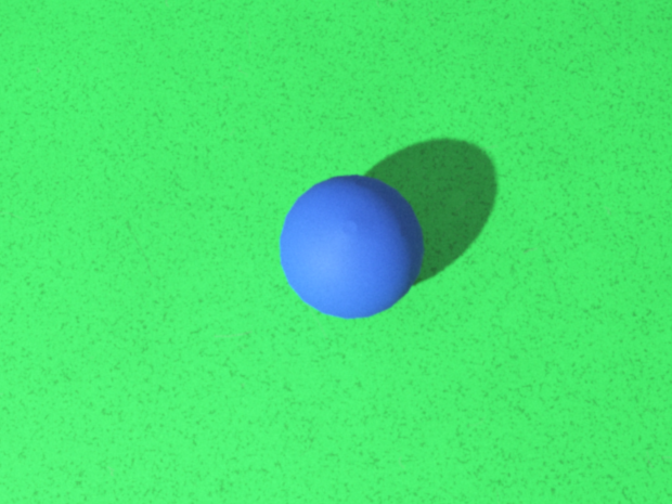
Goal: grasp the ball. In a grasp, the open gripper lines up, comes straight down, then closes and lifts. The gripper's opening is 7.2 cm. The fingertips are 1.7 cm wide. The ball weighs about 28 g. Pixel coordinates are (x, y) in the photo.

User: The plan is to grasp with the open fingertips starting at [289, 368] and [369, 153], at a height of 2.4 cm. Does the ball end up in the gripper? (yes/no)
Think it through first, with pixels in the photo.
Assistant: Way in: clear.
The fingers overlap it by 2.1 cm from their tips.
Width at the pads: 4.4 cm
Once gripped, the pads press on it about 5° from head-on.
Weight: about 28 g
Center of mass: [352, 247], 0.5 cm horizontally from the middle of where it's gripped
The pads can hold that.
Answer: yes
